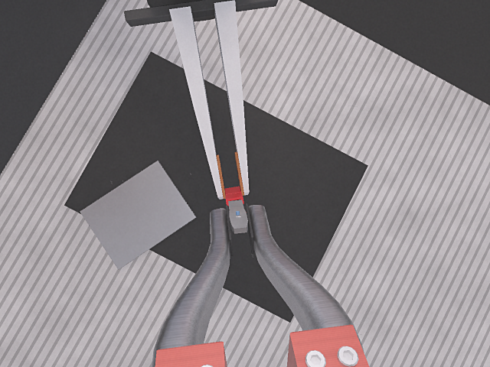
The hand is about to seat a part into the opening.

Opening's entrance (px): [234, 201]
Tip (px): [235, 201]
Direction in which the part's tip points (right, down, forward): [-0.08, -0.22, 0.97]
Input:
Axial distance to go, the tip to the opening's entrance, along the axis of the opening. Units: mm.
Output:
Can't tell exactly from nearly end-on: about 27 to 47 mm. A side view would settle it.
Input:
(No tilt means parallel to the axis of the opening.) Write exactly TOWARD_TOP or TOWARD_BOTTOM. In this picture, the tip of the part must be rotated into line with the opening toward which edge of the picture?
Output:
TOWARD_BOTTOM
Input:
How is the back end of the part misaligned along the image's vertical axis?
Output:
Tilted down
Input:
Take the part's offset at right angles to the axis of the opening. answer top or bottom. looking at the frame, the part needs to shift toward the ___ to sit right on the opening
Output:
bottom
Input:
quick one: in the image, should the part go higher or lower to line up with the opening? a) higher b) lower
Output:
b
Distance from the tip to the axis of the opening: 6.7 mm
